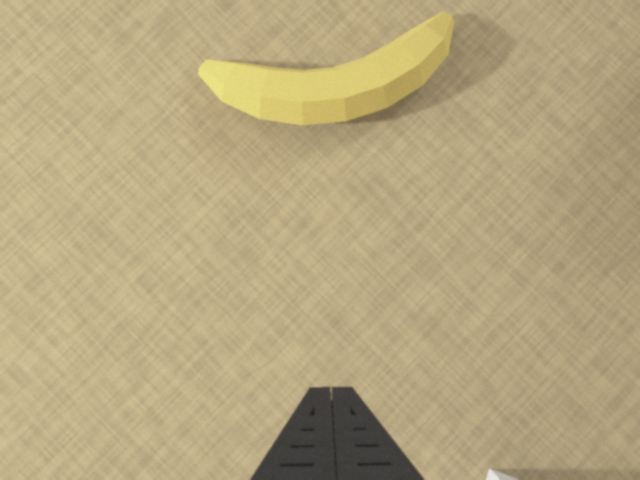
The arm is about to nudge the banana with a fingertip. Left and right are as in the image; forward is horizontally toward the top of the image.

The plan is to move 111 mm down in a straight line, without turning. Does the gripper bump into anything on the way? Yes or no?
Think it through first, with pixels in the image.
Path of the gripper's tip: (330, 398) to (322, 336)
Height above the table: 184 mm to 73 mm
Nothing is in the way.
Answer: No
